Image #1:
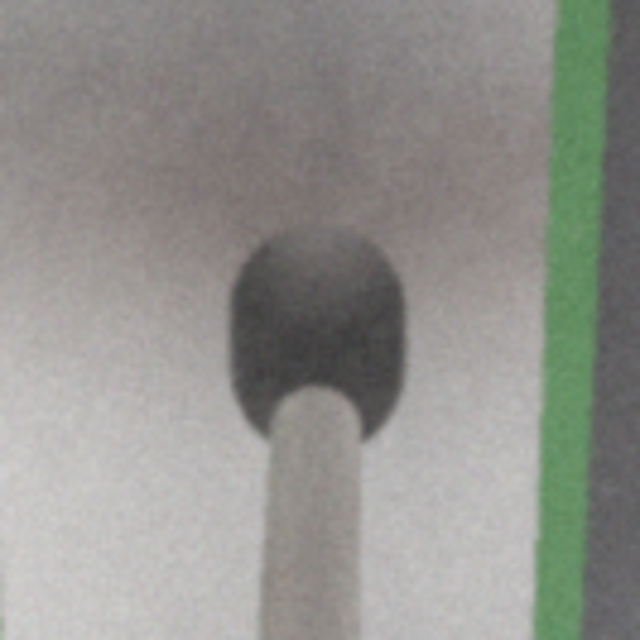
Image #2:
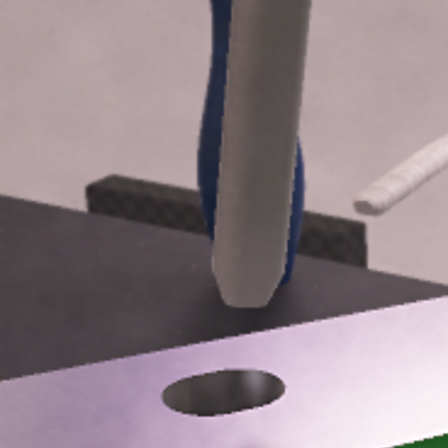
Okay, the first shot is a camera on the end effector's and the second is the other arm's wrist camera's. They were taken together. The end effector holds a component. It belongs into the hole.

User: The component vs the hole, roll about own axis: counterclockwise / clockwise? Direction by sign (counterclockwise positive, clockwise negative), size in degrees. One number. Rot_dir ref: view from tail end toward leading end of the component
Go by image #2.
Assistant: 0

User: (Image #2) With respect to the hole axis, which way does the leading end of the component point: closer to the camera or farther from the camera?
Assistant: closer

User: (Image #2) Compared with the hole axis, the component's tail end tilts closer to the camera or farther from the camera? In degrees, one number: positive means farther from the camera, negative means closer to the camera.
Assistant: 3

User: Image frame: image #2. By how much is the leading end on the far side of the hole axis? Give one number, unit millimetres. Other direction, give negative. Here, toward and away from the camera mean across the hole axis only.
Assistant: 1

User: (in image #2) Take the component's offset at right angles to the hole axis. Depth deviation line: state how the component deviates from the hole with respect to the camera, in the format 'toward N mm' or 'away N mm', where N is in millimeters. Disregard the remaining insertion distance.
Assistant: away 1 mm

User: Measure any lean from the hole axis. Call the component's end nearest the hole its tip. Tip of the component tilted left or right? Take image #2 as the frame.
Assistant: Left

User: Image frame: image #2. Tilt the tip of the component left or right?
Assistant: Right

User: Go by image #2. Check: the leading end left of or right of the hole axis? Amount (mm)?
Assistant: right, 3 mm

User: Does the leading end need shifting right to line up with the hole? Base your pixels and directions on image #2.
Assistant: no
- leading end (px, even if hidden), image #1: x=316, y=431
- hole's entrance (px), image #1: x=317, y=342
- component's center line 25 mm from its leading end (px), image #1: x=311, y=602
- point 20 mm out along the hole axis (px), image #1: x=314, y=409
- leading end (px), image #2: x=245, y=302
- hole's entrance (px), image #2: x=224, y=391
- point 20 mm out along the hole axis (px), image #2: x=212, y=227
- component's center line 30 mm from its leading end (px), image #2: x=269, y=33
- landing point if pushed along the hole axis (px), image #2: x=250, y=385
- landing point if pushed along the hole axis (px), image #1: x=318, y=395

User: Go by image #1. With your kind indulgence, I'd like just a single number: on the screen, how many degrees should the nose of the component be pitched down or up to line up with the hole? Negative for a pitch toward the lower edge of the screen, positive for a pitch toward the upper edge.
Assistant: -8°
